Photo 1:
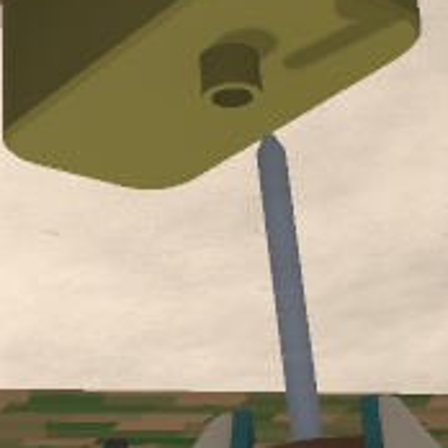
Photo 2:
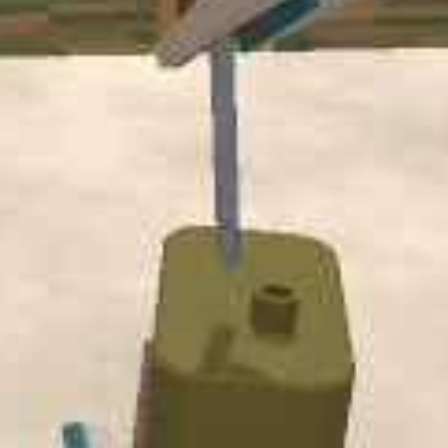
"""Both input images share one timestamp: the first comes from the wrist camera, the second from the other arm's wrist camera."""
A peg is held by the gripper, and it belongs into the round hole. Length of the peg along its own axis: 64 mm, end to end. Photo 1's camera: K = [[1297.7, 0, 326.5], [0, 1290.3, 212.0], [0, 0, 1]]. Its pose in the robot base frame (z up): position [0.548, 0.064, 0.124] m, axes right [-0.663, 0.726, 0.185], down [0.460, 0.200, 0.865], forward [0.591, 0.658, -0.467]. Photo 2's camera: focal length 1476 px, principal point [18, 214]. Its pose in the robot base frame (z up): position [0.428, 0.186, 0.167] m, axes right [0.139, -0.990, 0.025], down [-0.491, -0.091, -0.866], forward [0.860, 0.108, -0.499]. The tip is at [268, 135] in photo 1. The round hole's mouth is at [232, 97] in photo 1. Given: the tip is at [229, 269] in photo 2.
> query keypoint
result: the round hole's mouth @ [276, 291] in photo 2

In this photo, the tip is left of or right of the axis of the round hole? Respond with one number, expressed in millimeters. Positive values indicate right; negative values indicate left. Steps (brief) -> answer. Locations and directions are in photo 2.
Tip at [229, 269], round hole at [276, 291]
Gap along the axis ≈ 2.3 mm
Pushed straight in, it lands at [227, 280]
Its miss has a component of 49.4 px left
Scale that way ≈ 5.65 px/mm
Offset = 49.4 / 5.65 = 8.7 mm
=> -8.7

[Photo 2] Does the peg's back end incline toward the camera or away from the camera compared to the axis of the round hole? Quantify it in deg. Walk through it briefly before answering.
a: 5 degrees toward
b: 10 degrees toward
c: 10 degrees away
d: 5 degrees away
If it were straight, the peg would be seen about 66° from end-on
It's seen about 71° from end-on
Its back end leans 71 - 66 = 5° away from the camera, so its tip points toward the camera
=> d

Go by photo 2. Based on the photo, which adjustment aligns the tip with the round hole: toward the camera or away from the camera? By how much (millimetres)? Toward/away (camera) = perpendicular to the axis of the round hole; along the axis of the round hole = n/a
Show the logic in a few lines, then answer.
Photo 2: tip at [229, 269], round hole at [276, 291]
Photo 1: tip at [268, 135], round hole at [232, 97]
Let g be the gap along the axis, d the offset away from photo 2's camera, and s the offset to the right in photo 2
s ≈ -8.7 mm
In photo 2 it looks 2.9 mm out along the axis: 0.91 g + 0.42 d + 0.01 s = 2.9
In photo 1 it looks 4.7 mm across the axis (right is positive): -0.71 d - 0.71 s = 4.7
Solving: g = 2.3 mm, d = 2.1 mm
=> toward, 2.1 mm

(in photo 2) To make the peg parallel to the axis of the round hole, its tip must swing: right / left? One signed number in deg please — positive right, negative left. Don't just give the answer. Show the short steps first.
Tip at [229, 269]
30 mm back along its center line: [223, 106]
If it were straight, that would be at [246, 111]
The difference has a component of 23.1 px left
At about 5.84 px/mm, that's 23.1 / 5.84 = 4.0 mm
Its back end leans asin(4.0 / 30) = 8° that way, so its tip points right
=> -8
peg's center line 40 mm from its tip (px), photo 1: [304, 416]
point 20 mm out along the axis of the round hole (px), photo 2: [289, 187]
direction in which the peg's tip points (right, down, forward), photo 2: [0.07, 0.95, 0.29]
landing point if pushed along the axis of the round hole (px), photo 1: [267, 121]
